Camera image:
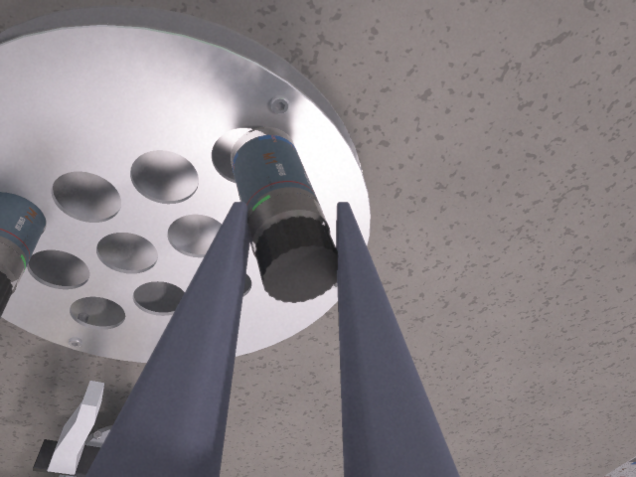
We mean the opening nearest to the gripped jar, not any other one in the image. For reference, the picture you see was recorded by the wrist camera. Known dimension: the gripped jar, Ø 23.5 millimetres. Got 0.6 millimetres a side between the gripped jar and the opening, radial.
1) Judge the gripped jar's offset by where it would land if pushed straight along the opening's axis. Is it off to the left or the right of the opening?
right
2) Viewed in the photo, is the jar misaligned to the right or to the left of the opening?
Right
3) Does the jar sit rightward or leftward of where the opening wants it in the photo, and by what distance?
Rightward, 6 mm
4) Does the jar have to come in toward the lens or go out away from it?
out
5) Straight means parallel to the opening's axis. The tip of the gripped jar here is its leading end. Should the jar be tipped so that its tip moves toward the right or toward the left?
Its tip should move toward the right.
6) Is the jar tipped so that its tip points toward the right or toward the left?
Its tip points toward the left.
